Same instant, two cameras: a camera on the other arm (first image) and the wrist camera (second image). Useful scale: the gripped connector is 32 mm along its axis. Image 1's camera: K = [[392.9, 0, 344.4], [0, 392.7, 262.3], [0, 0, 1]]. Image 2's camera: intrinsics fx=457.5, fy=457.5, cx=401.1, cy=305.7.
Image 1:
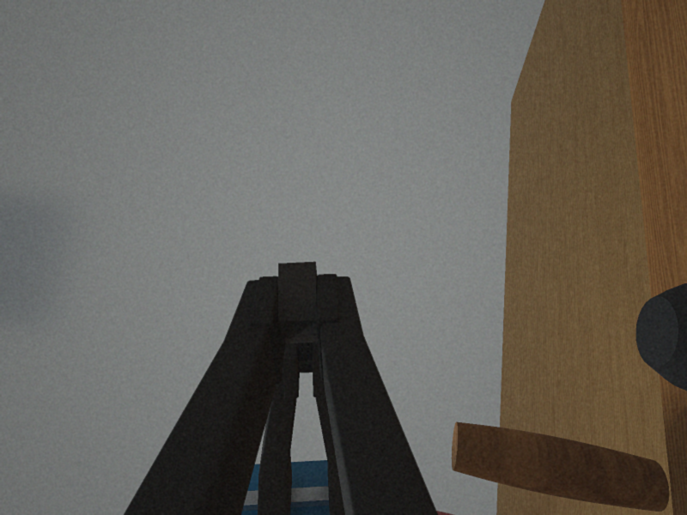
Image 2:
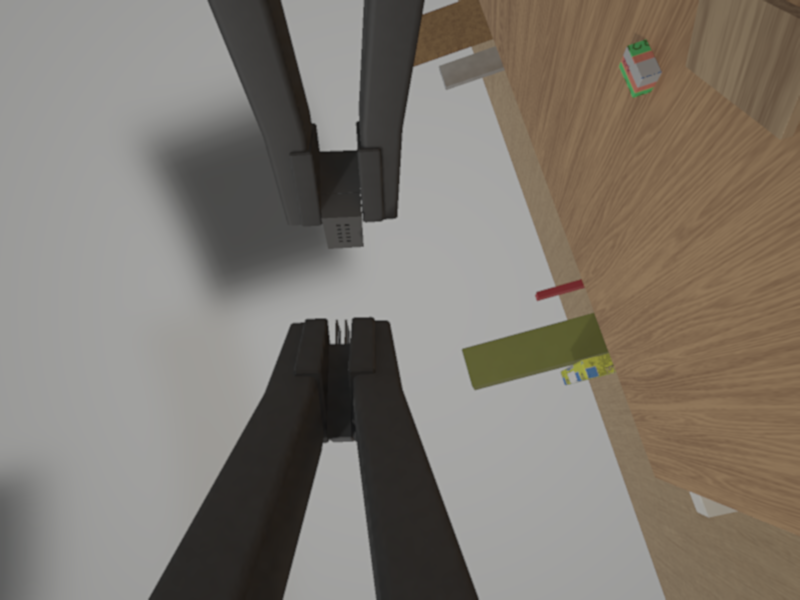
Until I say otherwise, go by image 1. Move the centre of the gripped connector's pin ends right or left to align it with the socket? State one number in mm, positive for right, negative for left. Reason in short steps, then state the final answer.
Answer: Tip at [305, 341], socket at [303, 316]
Gap along the axis ≈ 30.3 mm
Pushed straight in, it lands at [298, 318]
Its miss has a component of 4.8 px left
Scale that way ≈ 2.81 px/mm
Offset = 4.8 / 2.81 = 1.7 mm
So: +1.7

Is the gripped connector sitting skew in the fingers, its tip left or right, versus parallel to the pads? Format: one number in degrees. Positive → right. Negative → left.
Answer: +1

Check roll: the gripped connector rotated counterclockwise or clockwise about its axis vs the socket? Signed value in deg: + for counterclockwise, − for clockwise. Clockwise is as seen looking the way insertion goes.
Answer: +1
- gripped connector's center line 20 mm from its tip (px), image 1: [305, 352]
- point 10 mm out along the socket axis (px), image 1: [305, 324]
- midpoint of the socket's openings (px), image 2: [344, 233]
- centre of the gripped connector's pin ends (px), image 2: [342, 325]
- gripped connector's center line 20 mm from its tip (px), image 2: [341, 395]
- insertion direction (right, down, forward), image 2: [-0.09, -0.94, 0.34]
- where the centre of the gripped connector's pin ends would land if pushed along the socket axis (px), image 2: [338, 232]
